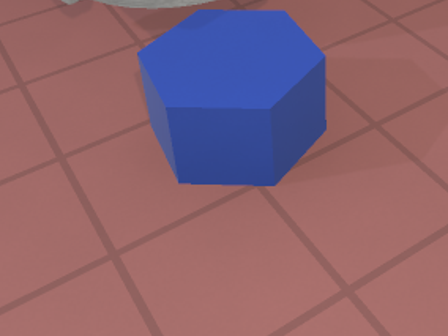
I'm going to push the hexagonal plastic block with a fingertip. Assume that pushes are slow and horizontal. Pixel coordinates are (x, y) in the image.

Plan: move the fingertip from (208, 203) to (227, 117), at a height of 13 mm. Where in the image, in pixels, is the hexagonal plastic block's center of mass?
(234, 92)

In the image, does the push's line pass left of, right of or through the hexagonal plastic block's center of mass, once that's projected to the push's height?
Through it

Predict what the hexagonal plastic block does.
It slides along with almost no turn.
